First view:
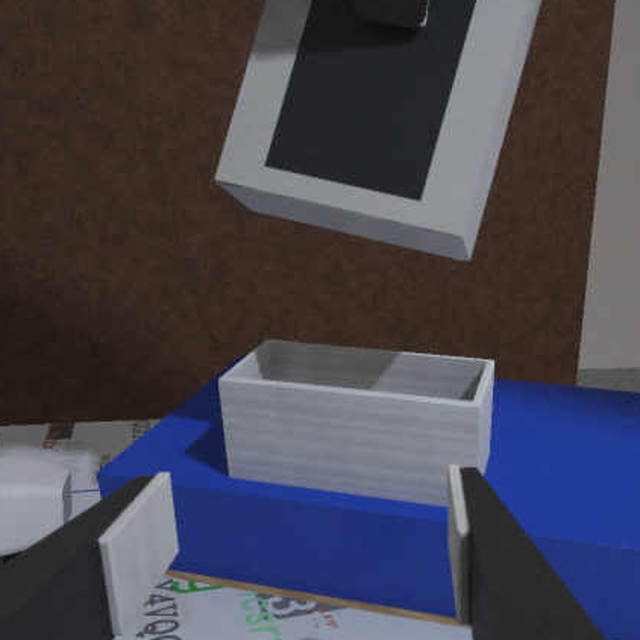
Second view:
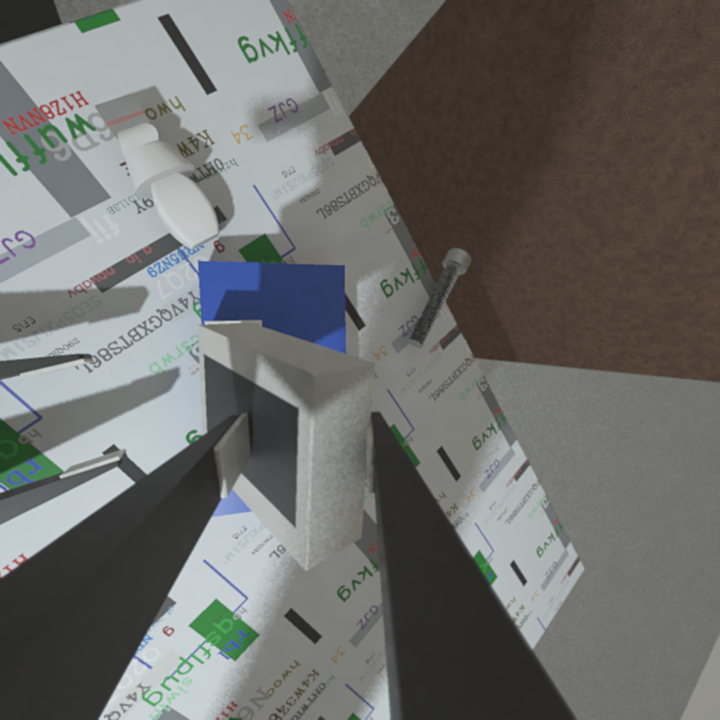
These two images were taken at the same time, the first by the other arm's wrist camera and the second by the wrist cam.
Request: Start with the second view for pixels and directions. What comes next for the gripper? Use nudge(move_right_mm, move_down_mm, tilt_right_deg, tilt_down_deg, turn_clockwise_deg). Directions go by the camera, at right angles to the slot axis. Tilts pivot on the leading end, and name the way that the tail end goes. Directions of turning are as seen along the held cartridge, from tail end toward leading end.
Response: nudge(1.5, 1.9, -28, -9, 0)
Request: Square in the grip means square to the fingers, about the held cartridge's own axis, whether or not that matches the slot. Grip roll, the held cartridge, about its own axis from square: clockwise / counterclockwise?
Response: Clockwise
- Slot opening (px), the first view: (361, 368)
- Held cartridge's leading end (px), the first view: (346, 223)
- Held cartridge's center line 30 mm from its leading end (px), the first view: (386, 79)
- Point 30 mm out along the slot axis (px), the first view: (357, 230)
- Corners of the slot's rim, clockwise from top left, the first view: (228, 376), (269, 341), (487, 361), (473, 401)
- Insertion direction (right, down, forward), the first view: [-0.01, 0.92, 0.40]
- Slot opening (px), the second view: (236, 381)
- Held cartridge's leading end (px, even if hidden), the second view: (225, 389)
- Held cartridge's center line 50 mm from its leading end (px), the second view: (299, 439)
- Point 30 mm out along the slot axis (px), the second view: (230, 393)
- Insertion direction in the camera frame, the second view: [-0.26, -0.09, 0.96]
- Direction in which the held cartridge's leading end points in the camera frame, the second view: [-0.67, -0.22, 0.71]
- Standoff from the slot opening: 31.6 mm
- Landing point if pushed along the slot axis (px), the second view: (232, 377)
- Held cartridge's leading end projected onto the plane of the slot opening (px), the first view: (350, 370)
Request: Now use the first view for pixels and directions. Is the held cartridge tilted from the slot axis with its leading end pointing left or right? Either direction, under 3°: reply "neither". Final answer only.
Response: Left
